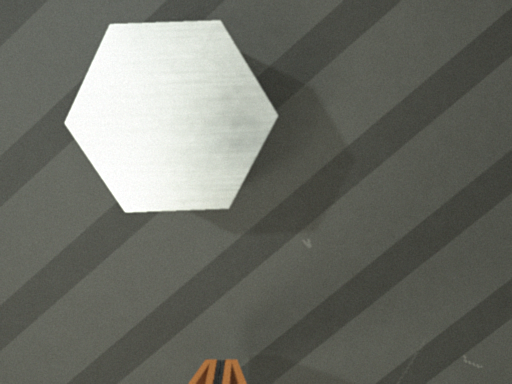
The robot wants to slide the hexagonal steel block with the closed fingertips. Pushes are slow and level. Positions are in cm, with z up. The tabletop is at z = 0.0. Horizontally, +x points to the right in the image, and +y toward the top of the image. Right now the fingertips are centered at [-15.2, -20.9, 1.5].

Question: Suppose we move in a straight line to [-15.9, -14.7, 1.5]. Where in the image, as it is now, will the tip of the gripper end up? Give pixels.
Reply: [190, 169]

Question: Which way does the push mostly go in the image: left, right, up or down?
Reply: up

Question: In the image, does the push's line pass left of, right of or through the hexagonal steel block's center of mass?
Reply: Through it

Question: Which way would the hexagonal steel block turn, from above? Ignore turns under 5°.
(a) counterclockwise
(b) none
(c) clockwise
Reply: b
